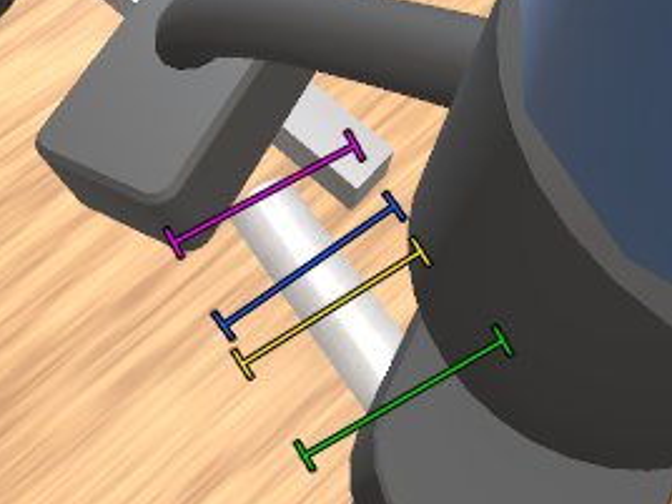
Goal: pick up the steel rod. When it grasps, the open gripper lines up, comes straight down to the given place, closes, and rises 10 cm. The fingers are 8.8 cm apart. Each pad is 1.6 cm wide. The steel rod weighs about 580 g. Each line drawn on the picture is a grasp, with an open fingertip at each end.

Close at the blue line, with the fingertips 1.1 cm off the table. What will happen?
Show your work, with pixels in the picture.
Open fingertips: (223, 325) and (394, 205)
Way in: clear.
The fingers overlap it by 1.8 cm from their tips.
Width at the pads: 2.9 cm
Once gripped, the pads press on it head-on.
Weight: about 580 g
Center of mass: (332, 300), 1.8 cm horizontally from the middle of where it's gripped
The pads can hold that.
Answer: It's held firmly, and lifts cleanly.
